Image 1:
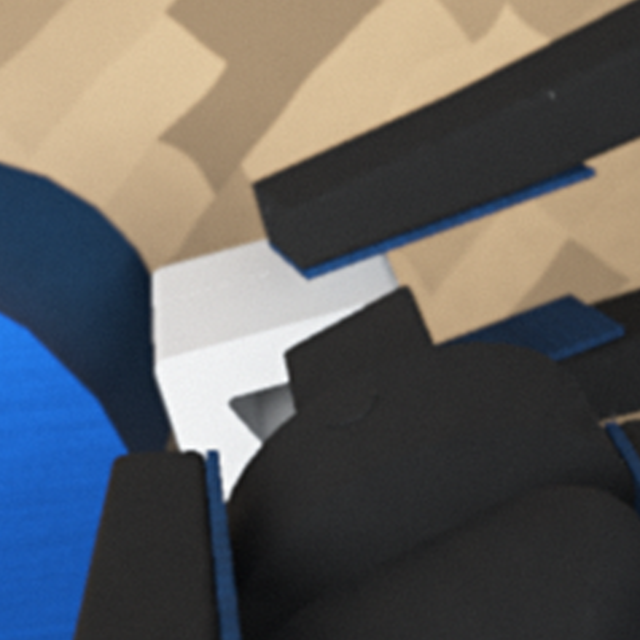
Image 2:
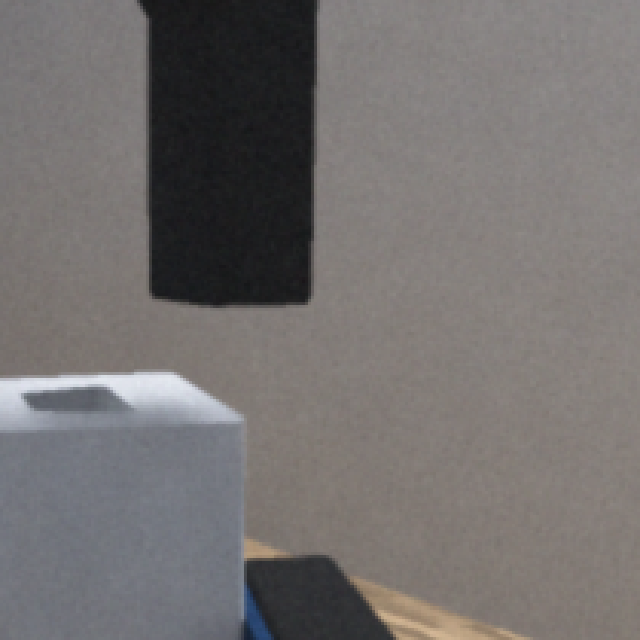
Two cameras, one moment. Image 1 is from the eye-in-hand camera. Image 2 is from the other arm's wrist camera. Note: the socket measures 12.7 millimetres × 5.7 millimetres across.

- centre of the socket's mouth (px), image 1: (301, 407)
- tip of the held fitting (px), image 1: (357, 340)
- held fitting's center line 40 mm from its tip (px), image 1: (431, 570)
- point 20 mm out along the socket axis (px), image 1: (324, 509)
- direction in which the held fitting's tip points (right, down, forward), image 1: [-0.12, -0.46, 0.88]
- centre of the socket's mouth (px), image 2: (73, 400)
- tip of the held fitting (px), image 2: (219, 299)
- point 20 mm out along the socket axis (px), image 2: (68, 41)
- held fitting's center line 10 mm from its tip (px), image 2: (220, 110)
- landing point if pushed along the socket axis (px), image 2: (218, 409)
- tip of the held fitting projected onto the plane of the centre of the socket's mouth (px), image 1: (349, 315)
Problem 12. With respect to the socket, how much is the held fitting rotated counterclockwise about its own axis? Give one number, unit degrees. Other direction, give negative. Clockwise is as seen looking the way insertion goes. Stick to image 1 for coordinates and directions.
14
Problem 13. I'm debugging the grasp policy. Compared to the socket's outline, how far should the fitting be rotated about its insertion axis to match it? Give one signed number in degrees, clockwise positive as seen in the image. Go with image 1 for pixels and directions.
14°
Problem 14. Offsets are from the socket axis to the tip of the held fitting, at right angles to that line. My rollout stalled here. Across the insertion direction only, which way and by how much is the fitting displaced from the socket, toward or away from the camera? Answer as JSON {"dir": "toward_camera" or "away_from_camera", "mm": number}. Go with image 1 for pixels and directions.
{"dir": "toward_camera", "mm": 7}
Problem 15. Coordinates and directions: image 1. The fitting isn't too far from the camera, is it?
No, it isn't.
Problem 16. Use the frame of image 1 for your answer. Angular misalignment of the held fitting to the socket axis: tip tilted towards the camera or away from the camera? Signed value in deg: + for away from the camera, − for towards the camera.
0
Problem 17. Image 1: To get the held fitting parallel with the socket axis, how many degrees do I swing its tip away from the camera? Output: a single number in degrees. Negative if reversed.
0
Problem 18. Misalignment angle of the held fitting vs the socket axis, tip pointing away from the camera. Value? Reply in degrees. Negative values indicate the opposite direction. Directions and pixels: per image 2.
0
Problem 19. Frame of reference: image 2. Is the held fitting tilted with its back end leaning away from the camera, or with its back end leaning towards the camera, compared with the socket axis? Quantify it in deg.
0°
